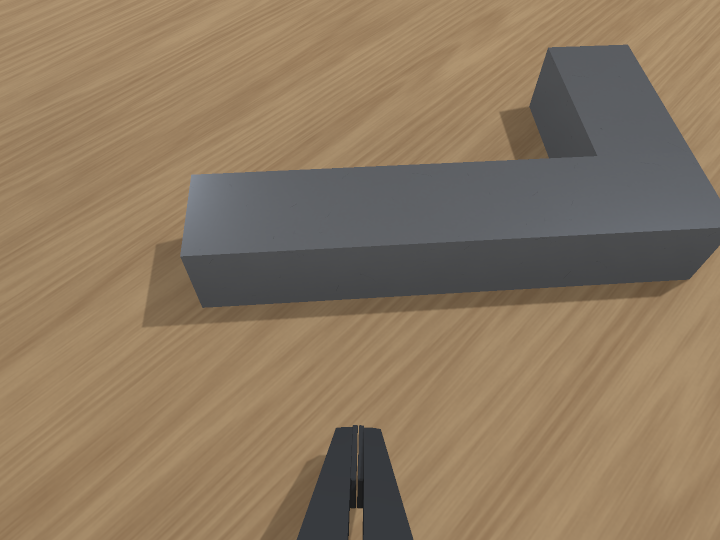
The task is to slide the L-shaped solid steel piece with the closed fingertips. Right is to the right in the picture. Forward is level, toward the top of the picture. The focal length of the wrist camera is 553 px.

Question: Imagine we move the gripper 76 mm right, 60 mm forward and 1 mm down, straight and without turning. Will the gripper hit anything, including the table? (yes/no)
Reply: yes

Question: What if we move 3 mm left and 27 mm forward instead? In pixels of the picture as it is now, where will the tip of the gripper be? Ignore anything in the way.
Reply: (344, 316)

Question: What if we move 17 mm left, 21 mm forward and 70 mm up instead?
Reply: (212, 45)
